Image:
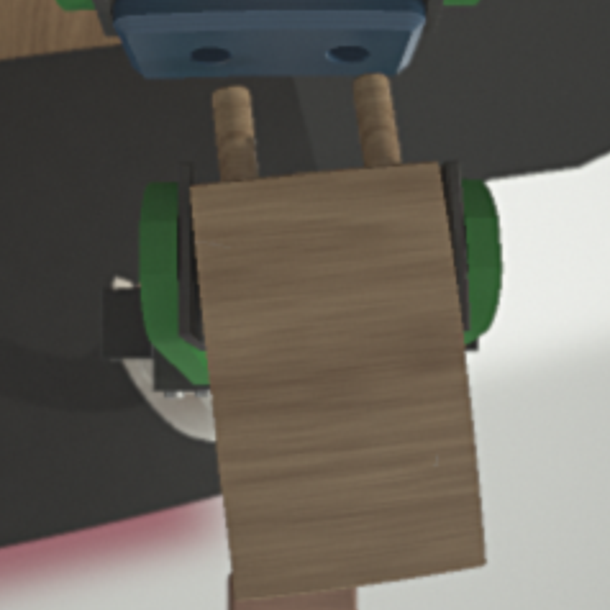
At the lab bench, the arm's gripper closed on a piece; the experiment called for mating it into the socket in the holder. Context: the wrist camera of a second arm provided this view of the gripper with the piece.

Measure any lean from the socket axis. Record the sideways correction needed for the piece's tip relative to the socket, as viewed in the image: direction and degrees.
Right, 6°

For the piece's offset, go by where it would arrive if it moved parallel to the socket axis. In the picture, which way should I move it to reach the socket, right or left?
left

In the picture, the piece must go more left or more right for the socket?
More left

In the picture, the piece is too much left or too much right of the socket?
Too much right
